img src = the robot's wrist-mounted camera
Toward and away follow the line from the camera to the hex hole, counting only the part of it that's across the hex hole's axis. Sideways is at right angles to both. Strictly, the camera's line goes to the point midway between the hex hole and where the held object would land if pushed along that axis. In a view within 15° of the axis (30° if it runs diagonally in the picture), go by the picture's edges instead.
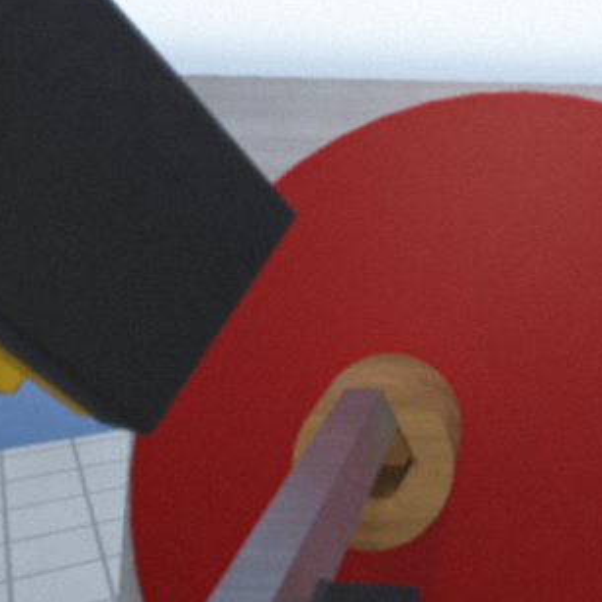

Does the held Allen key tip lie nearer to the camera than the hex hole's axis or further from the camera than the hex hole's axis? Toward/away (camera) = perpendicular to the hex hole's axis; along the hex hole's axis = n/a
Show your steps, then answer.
Leading end at (362, 420), hex hole at (372, 465)
Gap along the axis ≈ 0.2 mm
Pushed straight in, it lands at (362, 419)
Its miss has a component of 36.3 px nearer to the camera
Scale that way ≈ 7.77 px/mm
Offset = 36.3 / 7.77 = 4.7 mm
Final answer: nearer
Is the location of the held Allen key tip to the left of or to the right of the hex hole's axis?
left
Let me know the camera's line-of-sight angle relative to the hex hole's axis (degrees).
24°
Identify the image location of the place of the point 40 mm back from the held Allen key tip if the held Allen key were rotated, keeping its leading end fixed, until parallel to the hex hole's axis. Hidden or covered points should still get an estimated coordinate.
(276, 584)
